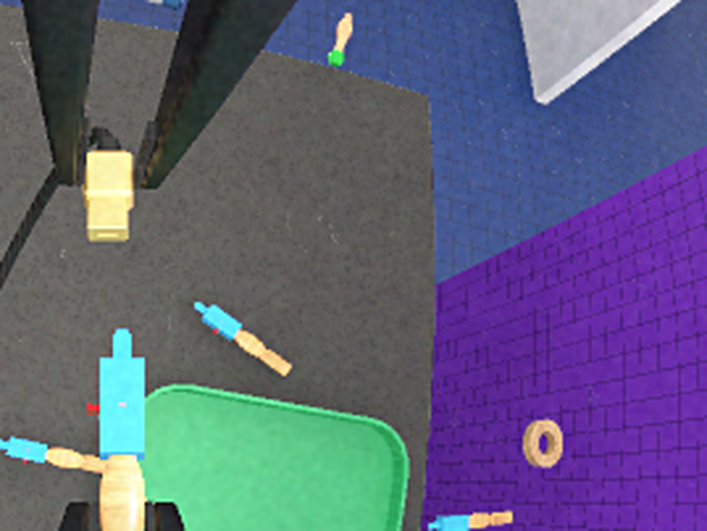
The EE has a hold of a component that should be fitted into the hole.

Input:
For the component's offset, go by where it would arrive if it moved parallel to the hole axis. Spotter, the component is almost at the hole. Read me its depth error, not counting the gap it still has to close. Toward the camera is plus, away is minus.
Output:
+4.9 mm
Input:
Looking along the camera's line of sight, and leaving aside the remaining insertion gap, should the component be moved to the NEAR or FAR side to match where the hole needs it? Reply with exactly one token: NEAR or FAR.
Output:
FAR
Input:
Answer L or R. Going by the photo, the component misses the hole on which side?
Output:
R
